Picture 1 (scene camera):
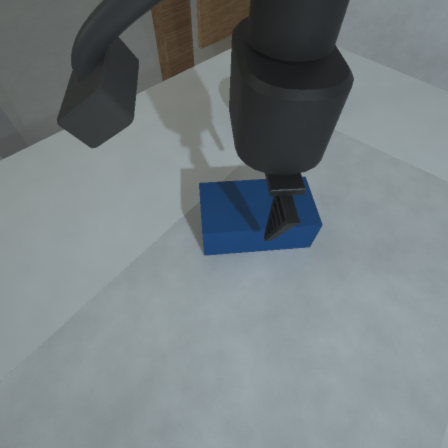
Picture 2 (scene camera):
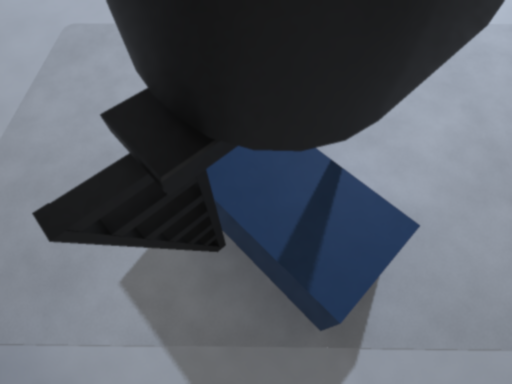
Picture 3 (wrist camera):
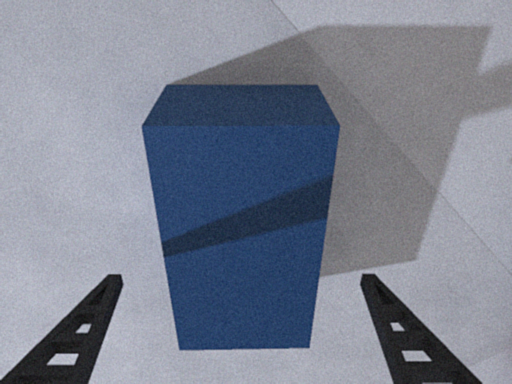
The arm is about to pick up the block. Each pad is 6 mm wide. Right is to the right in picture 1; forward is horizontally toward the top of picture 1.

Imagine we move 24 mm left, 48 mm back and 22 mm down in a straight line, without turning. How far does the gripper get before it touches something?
About 26 mm
